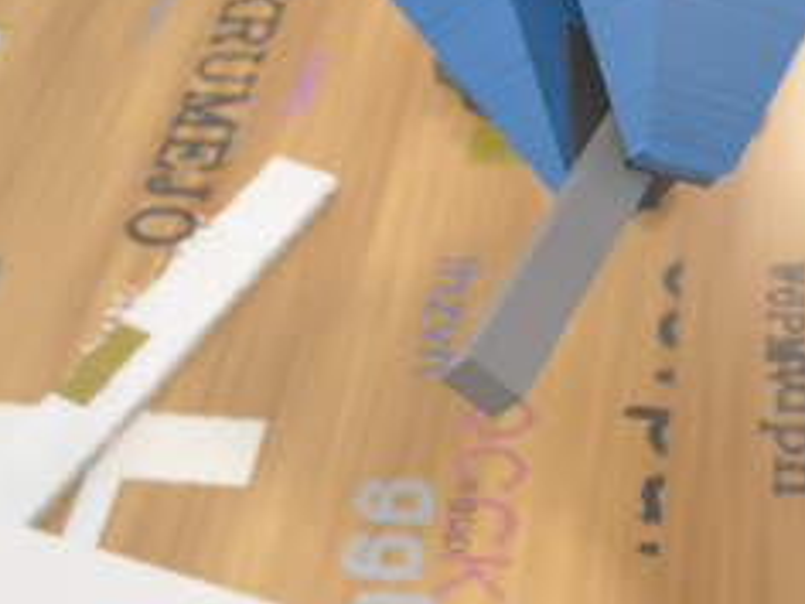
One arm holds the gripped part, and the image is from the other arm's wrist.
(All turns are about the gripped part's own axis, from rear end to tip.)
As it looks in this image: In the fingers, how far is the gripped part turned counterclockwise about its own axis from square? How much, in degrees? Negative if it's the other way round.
10
